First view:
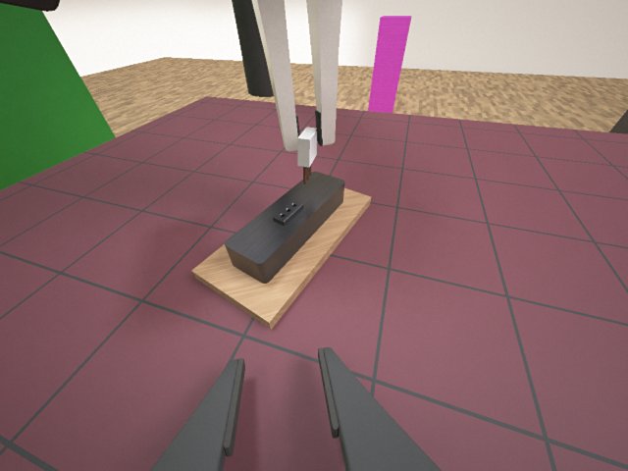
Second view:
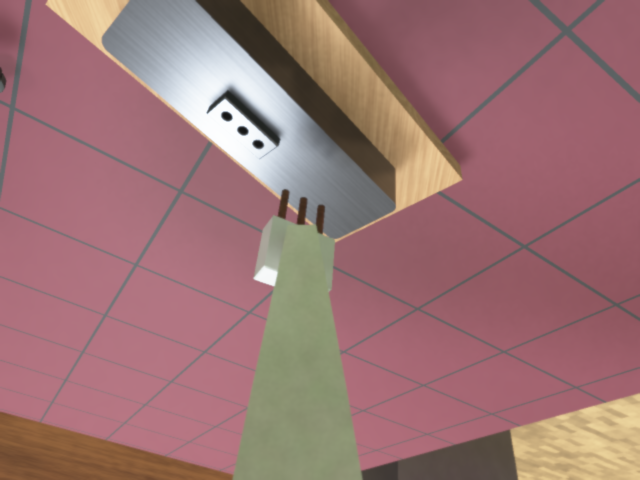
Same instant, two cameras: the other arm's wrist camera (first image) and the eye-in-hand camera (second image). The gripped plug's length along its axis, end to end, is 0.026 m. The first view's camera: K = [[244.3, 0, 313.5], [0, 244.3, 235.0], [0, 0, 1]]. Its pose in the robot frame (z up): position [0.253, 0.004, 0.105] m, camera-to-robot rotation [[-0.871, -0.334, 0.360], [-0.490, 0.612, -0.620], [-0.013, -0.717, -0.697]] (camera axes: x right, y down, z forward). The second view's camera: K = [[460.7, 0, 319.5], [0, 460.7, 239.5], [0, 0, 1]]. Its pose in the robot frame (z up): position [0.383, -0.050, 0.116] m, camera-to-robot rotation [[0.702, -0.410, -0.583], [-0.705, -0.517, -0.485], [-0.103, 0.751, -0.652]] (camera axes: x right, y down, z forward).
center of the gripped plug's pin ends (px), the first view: (307, 179)
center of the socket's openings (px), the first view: (288, 210)
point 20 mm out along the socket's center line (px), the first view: (284, 176)
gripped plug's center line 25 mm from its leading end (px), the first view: (308, 133)
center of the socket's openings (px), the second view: (242, 130)
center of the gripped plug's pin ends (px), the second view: (303, 199)
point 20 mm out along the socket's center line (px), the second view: (223, 186)
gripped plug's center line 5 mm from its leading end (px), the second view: (301, 214)
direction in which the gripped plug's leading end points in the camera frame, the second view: [0.07, -0.79, 0.61]
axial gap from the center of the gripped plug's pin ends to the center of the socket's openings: 7 mm
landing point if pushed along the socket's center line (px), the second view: (307, 180)
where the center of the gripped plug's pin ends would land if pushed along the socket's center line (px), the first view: (307, 189)
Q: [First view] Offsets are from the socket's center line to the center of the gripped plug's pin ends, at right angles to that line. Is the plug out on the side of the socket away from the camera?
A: Yes
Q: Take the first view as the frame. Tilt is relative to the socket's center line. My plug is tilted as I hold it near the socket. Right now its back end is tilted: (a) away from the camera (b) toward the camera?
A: a
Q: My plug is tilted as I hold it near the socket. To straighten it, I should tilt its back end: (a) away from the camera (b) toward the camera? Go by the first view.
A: b
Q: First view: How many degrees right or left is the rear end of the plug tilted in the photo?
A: 3° right.
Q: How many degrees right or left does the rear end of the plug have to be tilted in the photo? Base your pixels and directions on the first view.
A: 3° left.
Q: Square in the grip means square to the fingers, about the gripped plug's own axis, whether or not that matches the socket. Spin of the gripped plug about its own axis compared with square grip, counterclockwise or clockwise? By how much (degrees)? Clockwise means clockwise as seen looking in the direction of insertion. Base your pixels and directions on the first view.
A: clockwise, 29°
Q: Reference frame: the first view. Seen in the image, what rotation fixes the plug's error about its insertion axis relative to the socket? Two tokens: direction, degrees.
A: clockwise 19
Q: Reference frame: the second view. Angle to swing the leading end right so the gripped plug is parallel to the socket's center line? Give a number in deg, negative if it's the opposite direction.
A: +2
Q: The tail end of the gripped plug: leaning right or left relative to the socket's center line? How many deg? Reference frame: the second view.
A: right, 2°
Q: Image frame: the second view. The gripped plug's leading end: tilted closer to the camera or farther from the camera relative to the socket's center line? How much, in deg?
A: closer, 3°
